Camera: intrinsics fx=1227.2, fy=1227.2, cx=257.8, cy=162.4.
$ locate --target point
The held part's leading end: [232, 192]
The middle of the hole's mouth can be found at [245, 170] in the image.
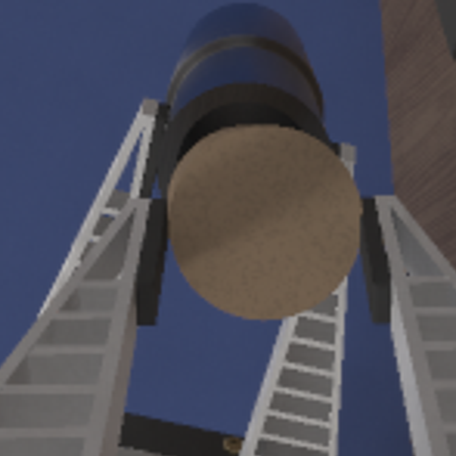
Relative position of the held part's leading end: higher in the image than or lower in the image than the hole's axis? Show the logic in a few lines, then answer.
Leading end at [232, 192], hole at [245, 170]
Gap along the axis ≈ 9.5 mm
Pushed straight in, it lands at [232, 179]
Its miss has a component of 8.9 px down in the image
Scale that way ≈ 5.72 px/mm
Offset = 8.9 / 5.72 = 1.6 mm
Final answer: Lower
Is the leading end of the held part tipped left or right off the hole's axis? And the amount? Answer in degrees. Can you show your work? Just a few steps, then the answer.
Leading end at [232, 192]
30 mm back along its center line: [252, 210]
If it were straight, that would be at [230, 244]
The difference has a component of 22.1 px right
At about 7.2 px/mm, that's 22.1 / 7.2 = 3.1 mm
Its rear end leans asin(3.1 / 30) = 6° that way, so its leading end points left
Final answer: Left, 6 deg
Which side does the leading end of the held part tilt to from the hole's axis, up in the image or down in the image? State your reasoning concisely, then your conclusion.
Leading end at [232, 192]
30 mm back along its center line: [252, 210]
If it were straight, that would be at [230, 244]
The difference has a component of 32.4 px up in the image
At about 6.95 px/mm, that's 32.4 / 6.95 = 4.7 mm
Its rear end leans asin(4.7 / 30) = 9° that way, so its leading end points down in the image
Final answer: Down
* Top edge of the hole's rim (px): [245, 101]
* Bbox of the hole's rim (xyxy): [176, 101, 314, 236]
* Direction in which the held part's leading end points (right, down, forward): [-0.12, -0.06, 0.99]
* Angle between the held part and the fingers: 21 deg
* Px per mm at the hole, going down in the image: 5.7
